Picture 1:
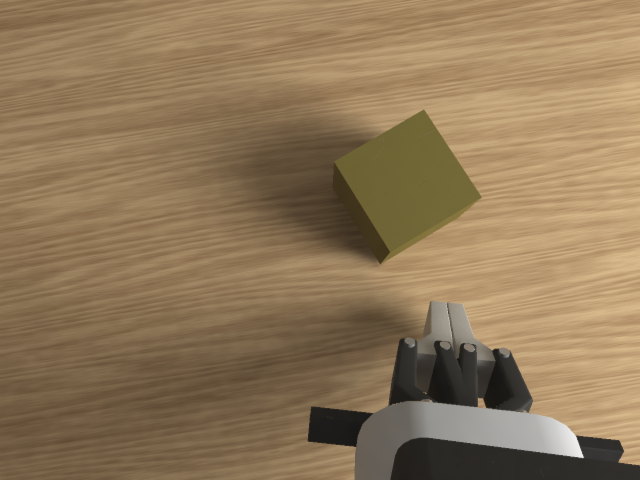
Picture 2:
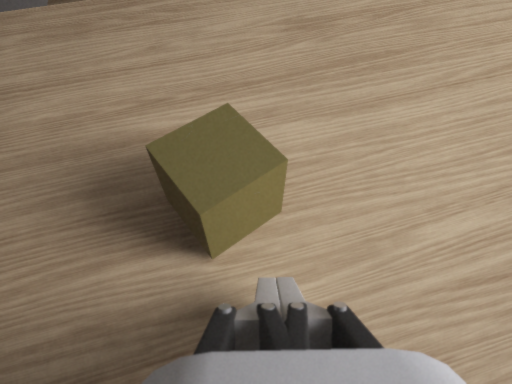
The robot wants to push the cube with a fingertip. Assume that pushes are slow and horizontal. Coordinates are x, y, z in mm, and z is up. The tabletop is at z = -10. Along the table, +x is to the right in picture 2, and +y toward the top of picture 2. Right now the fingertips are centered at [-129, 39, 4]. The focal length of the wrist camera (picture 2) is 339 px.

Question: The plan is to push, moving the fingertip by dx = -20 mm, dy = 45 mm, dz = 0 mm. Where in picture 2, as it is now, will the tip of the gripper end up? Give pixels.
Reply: [234, 214]

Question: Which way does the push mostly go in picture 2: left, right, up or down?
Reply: up

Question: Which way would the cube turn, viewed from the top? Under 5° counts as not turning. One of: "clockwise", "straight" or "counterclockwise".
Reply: straight
